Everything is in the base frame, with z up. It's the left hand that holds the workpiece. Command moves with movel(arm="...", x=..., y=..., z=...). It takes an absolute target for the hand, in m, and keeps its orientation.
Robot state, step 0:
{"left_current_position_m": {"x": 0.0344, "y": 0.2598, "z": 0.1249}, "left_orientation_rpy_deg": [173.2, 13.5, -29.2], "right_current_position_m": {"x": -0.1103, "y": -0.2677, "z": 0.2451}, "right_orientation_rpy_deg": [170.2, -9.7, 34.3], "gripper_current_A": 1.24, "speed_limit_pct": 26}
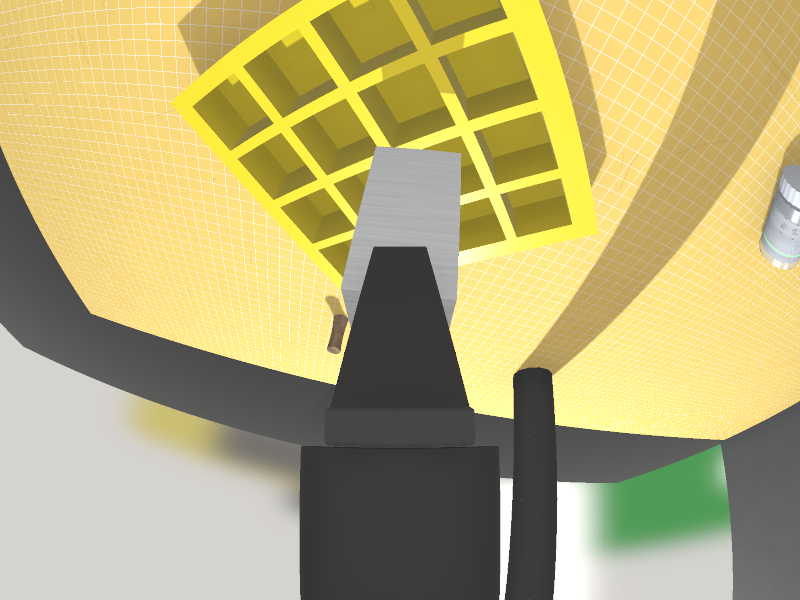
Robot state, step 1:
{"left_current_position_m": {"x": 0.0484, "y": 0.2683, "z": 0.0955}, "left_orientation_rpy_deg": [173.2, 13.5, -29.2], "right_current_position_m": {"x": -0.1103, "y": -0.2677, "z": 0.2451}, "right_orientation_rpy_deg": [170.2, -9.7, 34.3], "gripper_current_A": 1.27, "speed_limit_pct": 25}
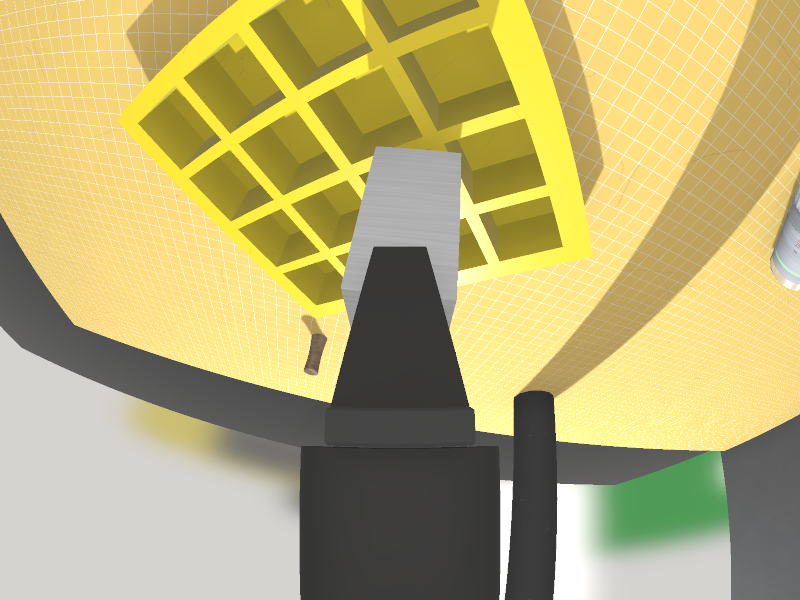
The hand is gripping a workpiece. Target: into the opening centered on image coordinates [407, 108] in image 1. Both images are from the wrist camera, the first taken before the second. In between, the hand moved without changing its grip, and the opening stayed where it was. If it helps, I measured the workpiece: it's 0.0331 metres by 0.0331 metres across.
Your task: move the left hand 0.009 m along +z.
movel(arm="left", x=0.0484, y=0.2683, z=0.1045)
